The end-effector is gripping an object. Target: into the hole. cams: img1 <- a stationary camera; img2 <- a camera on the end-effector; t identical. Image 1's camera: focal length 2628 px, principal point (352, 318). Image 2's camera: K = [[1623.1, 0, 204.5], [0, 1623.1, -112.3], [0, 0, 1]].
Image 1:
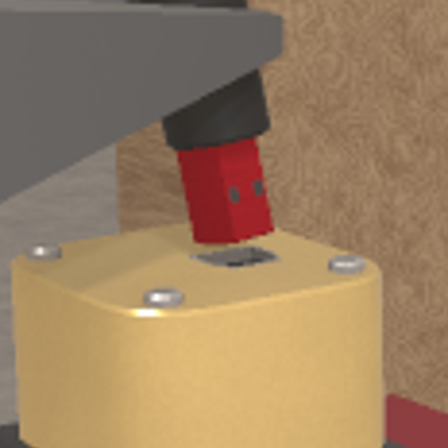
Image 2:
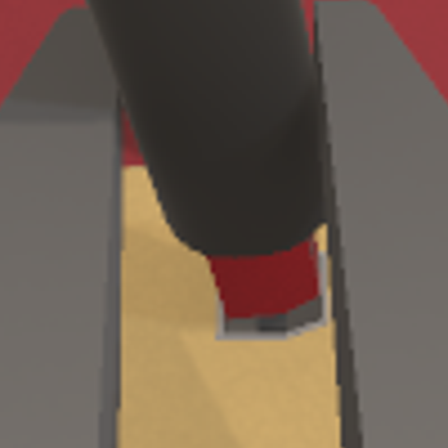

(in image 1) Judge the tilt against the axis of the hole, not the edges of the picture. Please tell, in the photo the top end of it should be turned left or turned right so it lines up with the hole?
right
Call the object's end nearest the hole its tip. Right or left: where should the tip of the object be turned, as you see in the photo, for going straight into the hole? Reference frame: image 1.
left
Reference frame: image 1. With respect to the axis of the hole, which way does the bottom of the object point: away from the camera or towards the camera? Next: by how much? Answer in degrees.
towards, 4 degrees
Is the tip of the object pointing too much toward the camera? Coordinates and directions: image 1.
Yes
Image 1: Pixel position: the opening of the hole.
(239, 257)
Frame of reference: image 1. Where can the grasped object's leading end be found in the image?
(238, 237)
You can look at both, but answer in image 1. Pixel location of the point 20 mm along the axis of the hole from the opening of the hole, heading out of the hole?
(234, 93)
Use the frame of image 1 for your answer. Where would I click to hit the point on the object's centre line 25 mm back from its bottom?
(198, 31)
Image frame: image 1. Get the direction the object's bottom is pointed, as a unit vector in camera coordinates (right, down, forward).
[0.18, 0.96, 0.20]
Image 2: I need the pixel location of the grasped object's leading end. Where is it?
(272, 269)
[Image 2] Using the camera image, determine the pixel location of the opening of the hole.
(272, 287)
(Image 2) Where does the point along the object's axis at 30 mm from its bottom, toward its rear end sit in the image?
(208, 41)
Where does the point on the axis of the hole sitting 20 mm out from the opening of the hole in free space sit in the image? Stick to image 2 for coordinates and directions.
(273, 124)
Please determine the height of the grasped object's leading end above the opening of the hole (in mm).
2.5 mm
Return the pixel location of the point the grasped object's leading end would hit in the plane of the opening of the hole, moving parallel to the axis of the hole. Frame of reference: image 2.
(272, 287)
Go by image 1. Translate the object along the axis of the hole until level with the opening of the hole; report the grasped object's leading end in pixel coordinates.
(239, 257)
